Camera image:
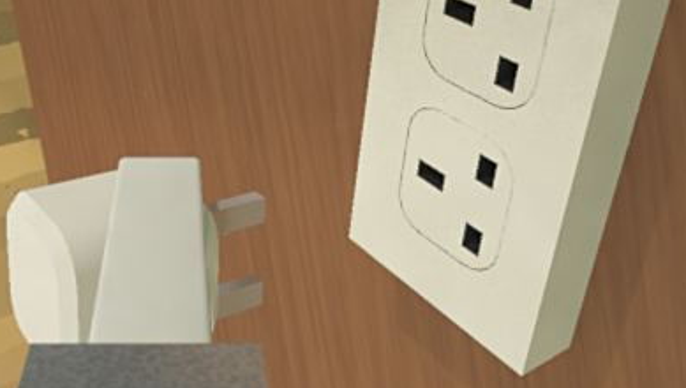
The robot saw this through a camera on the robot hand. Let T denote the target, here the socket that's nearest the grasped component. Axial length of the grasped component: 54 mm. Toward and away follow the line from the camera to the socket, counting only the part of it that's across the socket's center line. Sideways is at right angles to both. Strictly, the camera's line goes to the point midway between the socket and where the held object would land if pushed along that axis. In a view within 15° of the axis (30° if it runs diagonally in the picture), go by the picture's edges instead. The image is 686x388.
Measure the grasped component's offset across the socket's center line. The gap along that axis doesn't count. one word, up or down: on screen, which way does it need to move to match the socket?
down

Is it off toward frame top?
Yes

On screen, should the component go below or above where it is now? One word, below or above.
below

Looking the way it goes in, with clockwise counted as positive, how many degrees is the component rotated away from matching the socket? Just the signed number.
-9

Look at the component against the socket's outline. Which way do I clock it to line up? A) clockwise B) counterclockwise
A

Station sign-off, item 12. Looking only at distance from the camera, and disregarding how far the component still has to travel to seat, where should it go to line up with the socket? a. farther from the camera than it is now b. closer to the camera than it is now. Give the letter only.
b

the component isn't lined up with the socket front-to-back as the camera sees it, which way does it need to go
forward, toward the camera

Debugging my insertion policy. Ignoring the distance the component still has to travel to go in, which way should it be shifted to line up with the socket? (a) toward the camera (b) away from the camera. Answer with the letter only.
a

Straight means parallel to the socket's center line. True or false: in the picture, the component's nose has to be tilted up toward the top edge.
True

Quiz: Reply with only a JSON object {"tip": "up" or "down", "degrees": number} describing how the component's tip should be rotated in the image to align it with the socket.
{"tip": "up", "degrees": 4}
